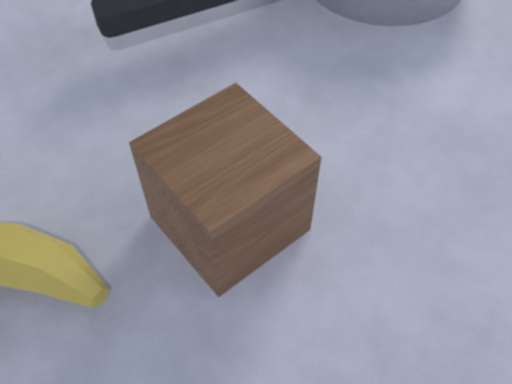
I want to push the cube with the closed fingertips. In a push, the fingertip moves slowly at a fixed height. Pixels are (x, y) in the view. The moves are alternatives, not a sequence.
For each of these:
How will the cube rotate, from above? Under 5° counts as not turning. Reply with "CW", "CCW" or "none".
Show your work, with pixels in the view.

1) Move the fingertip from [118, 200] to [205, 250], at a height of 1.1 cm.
Center of mass: [227, 189]
Looking along the push, its line passes 2.4 cm right of the center of mass.
Pushing on the right turns it counterclockwise.
Answer: CCW

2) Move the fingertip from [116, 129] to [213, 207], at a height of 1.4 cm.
Center of mass: [227, 189]
Looking along the push, its line passes 0.5 cm right of the center of mass.
Pushing on the right turns it counterclockwise.
Answer: CCW
